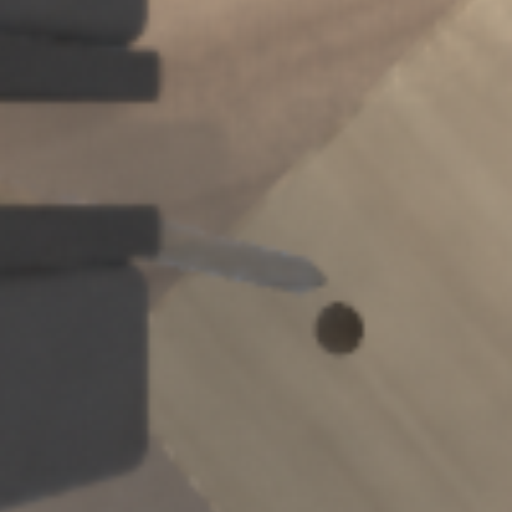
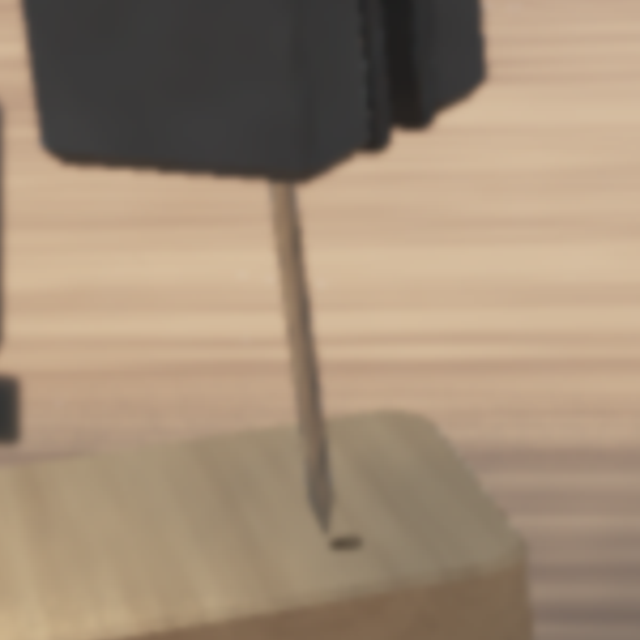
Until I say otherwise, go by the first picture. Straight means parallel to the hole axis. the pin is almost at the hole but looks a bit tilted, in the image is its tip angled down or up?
its tip is angled down.
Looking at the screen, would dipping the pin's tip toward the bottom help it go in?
No
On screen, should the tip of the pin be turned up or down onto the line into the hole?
up
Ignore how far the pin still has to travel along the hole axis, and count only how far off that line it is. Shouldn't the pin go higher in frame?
No
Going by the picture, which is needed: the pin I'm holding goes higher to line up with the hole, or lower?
lower
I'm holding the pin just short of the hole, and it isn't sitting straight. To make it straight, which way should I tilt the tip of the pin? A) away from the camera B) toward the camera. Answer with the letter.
A
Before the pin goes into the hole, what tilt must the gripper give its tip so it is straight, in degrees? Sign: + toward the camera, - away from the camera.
-3°
